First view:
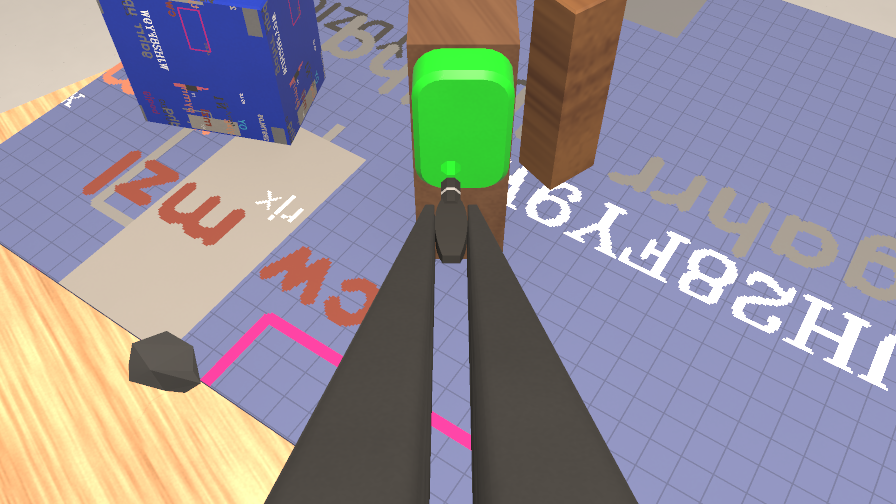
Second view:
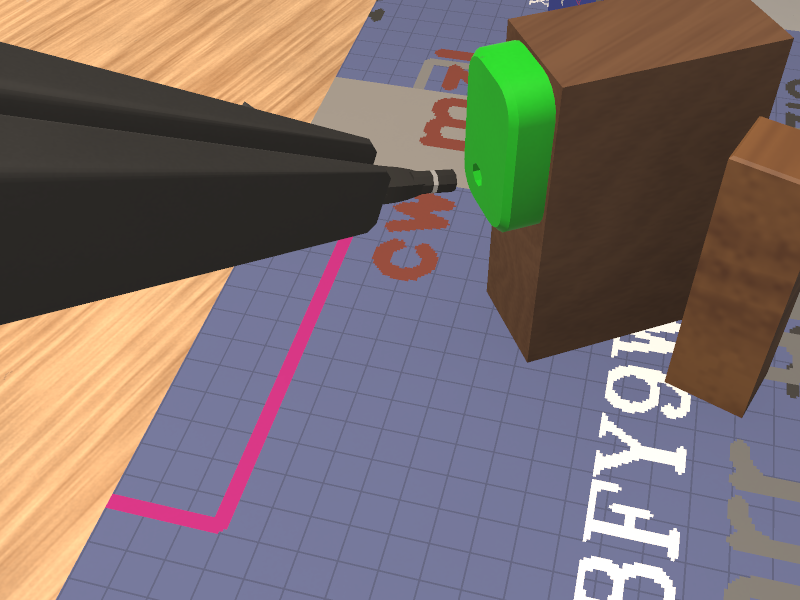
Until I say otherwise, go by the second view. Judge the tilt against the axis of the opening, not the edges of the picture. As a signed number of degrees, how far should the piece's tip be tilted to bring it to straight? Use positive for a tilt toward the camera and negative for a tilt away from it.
+8°
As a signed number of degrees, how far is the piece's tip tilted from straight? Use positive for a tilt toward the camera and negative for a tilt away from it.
-8°
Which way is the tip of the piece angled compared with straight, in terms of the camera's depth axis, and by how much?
Away from the camera, 8°
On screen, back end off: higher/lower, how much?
Higher, 9°
